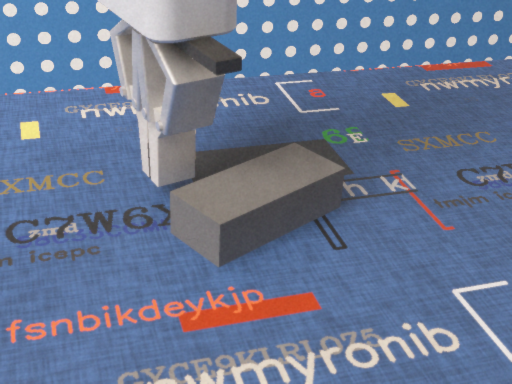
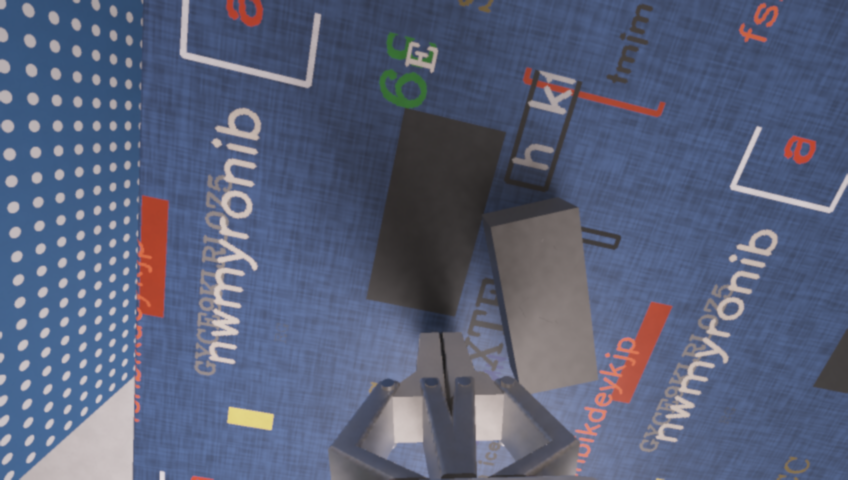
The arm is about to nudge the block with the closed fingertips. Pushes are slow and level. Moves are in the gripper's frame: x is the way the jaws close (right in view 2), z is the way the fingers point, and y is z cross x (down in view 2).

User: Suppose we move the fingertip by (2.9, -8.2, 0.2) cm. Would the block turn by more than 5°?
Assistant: Yes

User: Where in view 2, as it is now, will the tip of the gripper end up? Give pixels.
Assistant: (516, 164)

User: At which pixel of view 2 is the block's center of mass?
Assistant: (539, 297)

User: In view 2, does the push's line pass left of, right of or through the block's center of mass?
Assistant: Left of it
